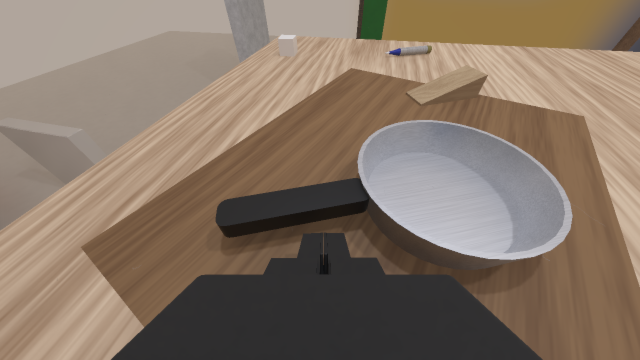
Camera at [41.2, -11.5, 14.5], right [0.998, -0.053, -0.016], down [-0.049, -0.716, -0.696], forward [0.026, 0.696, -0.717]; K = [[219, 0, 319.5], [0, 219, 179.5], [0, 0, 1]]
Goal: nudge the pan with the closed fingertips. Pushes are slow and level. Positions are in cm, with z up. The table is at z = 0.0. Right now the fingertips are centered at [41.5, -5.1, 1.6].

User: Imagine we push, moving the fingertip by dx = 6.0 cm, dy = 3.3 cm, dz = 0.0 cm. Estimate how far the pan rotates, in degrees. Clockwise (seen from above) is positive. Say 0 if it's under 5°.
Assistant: 0
